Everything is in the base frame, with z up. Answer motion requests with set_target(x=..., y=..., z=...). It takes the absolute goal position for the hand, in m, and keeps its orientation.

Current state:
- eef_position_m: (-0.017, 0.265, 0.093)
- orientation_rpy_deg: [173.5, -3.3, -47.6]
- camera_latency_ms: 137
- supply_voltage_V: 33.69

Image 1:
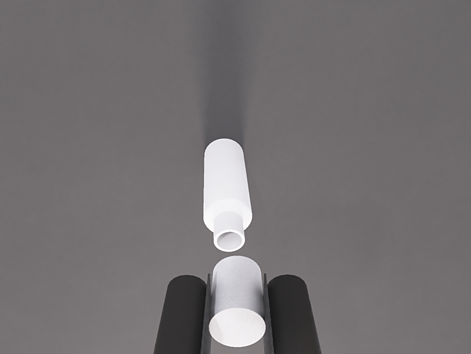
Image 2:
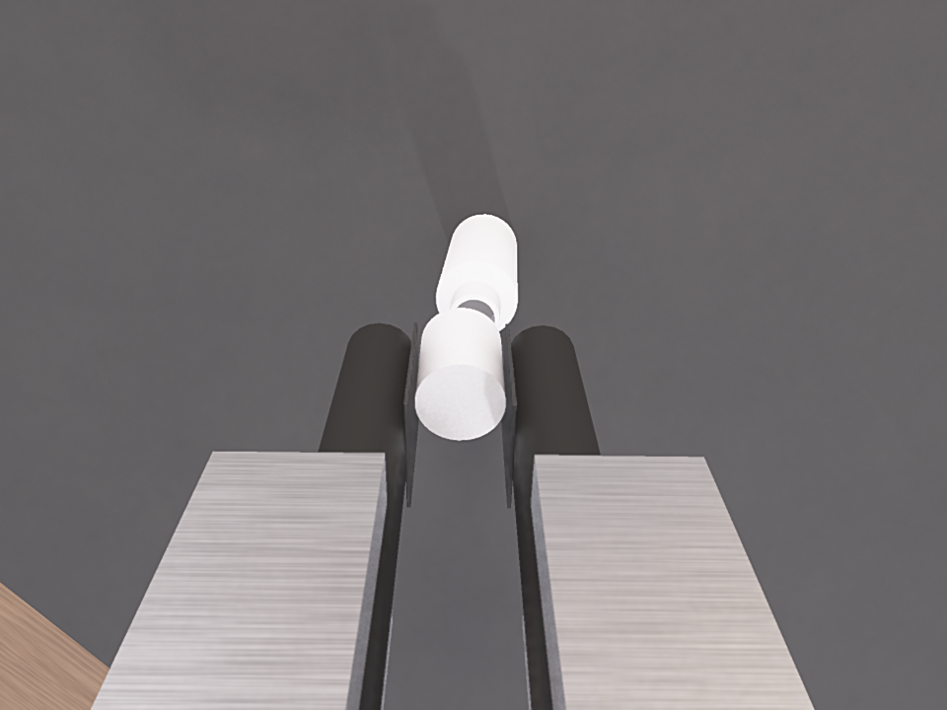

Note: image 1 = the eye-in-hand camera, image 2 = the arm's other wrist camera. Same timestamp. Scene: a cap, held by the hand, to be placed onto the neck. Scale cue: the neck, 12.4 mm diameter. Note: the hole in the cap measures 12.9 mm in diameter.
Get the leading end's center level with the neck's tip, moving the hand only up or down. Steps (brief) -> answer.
Now at (-0.017, 0.265, 0.093)
Move by (0.000, 0.000, -0.016)
x: -0.017 + 0.000 = -0.017
y: 0.265 + 0.000 = 0.265
z: 0.093 - 0.016 = 0.077
Answer: set_target(x=-0.017, y=0.265, z=0.077)
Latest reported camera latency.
137 ms
